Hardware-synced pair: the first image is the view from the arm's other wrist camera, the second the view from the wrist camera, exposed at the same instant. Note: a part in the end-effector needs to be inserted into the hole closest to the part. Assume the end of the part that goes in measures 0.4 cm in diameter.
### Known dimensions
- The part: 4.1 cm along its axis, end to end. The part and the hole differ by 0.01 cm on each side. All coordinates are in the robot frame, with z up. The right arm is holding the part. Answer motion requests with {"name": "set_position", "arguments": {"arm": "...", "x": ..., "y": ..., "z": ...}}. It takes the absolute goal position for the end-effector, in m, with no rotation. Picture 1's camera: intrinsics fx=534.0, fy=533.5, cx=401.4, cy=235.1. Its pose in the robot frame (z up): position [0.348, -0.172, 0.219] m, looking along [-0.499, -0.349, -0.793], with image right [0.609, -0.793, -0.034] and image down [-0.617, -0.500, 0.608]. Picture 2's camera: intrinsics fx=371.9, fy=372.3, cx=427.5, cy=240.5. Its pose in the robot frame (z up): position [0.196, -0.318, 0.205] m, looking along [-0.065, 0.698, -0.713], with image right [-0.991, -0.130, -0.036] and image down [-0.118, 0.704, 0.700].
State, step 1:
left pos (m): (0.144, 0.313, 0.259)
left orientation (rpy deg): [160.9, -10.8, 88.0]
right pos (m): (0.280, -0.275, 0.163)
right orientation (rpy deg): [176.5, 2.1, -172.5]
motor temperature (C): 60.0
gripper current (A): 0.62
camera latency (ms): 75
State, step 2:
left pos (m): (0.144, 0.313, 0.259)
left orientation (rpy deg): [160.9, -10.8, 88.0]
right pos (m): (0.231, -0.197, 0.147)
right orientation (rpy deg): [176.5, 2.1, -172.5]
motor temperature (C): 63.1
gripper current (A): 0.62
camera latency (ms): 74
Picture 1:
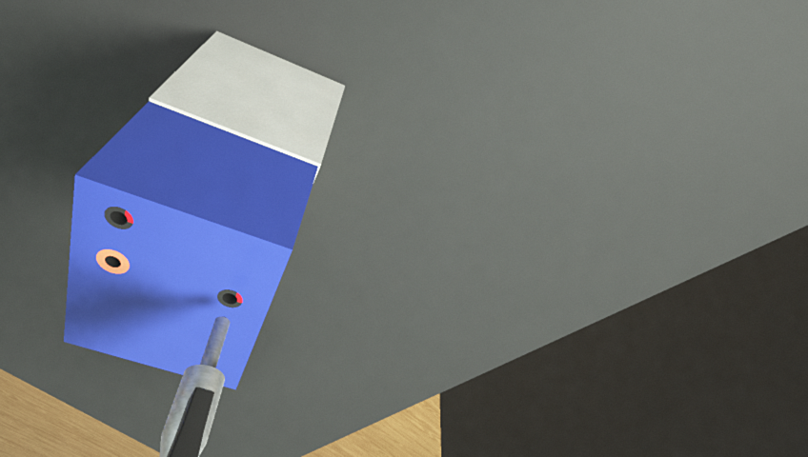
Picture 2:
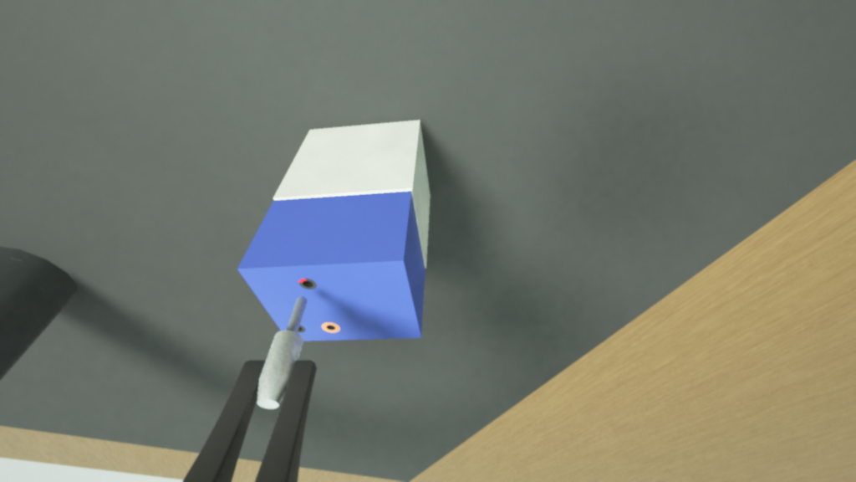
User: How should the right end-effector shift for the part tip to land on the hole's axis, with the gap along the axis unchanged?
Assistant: {"name": "set_position", "arguments": {"arm": "right", "x": 0.231, "y": -0.197, "z": 0.147}}
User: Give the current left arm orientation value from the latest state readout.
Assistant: [160.9, -10.8, 88.0]
